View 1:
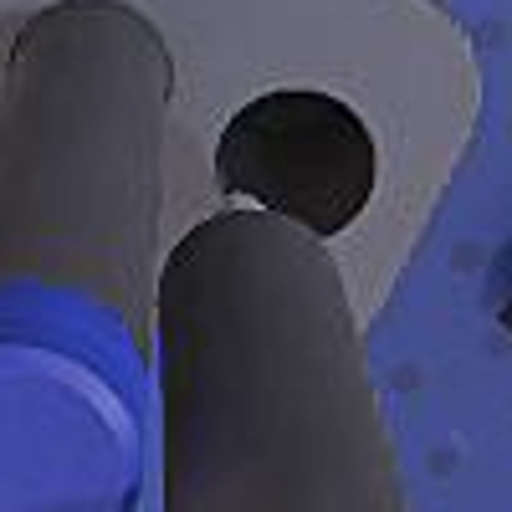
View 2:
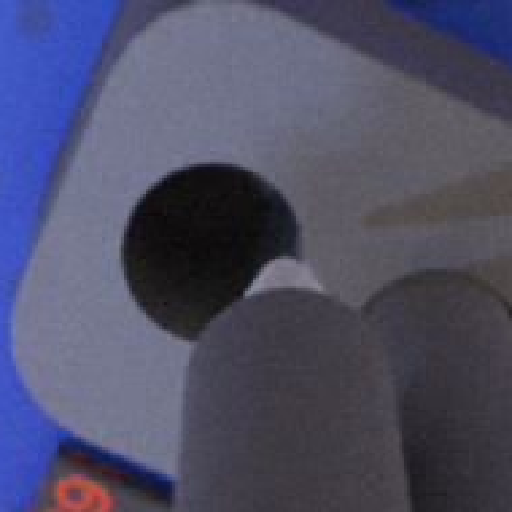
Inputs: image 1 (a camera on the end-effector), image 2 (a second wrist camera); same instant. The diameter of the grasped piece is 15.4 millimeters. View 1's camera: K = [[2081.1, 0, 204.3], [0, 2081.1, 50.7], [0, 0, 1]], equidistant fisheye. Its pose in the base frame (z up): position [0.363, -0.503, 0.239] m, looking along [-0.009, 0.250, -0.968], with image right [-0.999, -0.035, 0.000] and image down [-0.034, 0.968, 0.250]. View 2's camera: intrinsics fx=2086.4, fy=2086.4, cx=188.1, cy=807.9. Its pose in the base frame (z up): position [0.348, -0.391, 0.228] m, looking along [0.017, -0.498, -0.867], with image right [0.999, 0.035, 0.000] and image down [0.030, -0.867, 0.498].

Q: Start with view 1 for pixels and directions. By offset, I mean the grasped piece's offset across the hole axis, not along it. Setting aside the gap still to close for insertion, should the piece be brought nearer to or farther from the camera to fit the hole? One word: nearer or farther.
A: nearer
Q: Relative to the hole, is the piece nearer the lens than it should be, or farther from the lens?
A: Farther
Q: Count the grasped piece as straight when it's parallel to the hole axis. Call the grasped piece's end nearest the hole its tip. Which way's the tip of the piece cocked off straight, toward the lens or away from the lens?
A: Away
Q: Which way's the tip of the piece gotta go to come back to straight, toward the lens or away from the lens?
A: Toward
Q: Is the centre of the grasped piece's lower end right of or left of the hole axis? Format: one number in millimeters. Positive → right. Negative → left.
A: -6.3
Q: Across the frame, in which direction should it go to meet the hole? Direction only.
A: right
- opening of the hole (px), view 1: (295, 167)
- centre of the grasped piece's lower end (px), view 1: (233, 193)
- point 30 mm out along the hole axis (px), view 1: (309, 273)
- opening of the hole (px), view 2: (212, 255)
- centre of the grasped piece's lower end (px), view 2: (284, 255)
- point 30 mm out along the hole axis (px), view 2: (216, 359)
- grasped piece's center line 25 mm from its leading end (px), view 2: (287, 356)
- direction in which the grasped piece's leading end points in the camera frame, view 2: [0.03, -0.54, 0.84]
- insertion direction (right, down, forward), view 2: [0.00, -0.50, 0.87]
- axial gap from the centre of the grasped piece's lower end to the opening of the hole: 4.6 mm
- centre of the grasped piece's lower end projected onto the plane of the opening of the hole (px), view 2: (282, 241)
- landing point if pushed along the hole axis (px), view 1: (232, 179)
